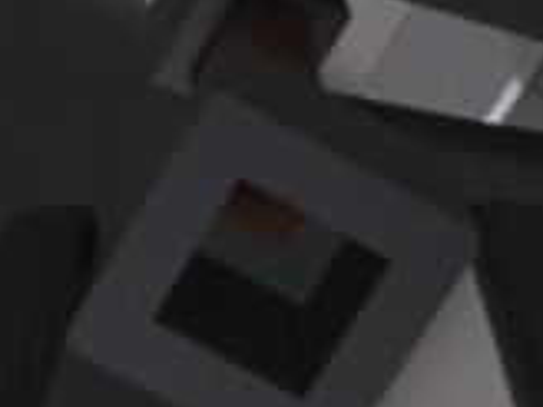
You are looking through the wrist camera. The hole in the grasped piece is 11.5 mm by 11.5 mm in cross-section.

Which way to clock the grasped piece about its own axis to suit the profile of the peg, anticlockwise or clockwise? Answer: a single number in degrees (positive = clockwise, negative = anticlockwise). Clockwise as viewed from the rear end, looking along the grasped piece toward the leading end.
-1.3

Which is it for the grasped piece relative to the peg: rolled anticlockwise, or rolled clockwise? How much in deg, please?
Clockwise, 1.3 degrees

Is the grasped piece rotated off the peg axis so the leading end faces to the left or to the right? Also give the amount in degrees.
Right, 4.9 degrees

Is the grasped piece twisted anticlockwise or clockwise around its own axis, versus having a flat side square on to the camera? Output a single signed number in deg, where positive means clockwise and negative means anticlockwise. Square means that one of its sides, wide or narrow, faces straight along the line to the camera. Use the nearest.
27.9

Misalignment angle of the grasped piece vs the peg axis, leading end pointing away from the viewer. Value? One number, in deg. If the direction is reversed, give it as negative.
10.9

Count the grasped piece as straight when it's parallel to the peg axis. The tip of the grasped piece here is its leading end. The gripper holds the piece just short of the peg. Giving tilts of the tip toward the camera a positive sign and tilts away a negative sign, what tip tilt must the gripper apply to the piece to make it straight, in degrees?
+10.9°

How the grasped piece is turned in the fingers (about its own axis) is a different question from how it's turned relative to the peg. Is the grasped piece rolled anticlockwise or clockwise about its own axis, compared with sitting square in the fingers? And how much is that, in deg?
Clockwise, 30.9 degrees
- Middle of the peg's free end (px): x=267, y=183
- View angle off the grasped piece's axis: 26.2 degrees
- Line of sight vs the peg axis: 35.5 degrees
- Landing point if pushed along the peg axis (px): x=272, y=187
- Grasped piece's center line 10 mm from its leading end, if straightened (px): x=288, y=302
